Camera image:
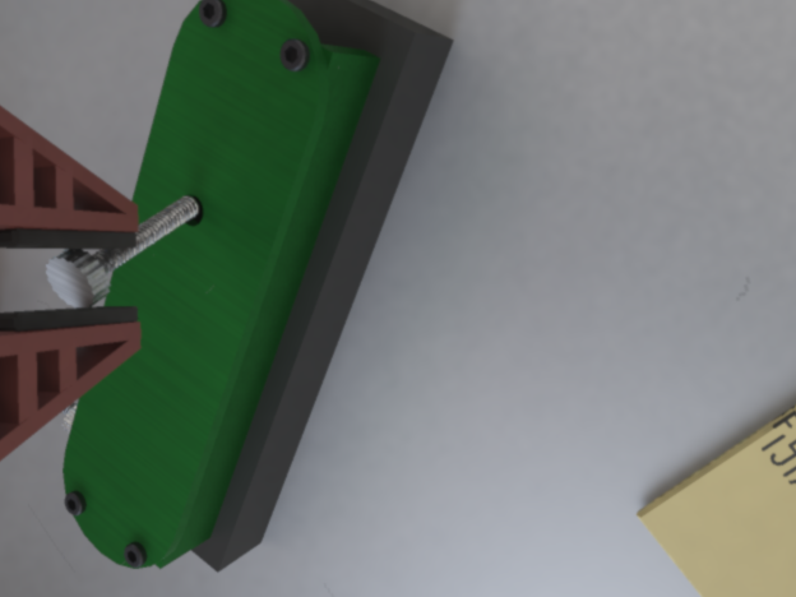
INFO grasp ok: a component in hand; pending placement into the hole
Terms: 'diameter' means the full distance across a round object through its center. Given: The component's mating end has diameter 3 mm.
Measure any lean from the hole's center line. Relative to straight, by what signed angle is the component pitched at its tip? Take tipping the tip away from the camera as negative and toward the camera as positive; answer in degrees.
+2°
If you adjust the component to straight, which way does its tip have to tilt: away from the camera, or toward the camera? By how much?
Away from the camera, 2 degrees
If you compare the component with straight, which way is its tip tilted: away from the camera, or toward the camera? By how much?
Toward the camera, 2 degrees
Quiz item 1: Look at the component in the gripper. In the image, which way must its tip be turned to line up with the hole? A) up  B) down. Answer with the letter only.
B
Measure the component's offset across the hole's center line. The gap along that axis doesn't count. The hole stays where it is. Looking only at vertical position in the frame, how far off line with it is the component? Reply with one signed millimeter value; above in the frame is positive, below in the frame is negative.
+0.7 mm
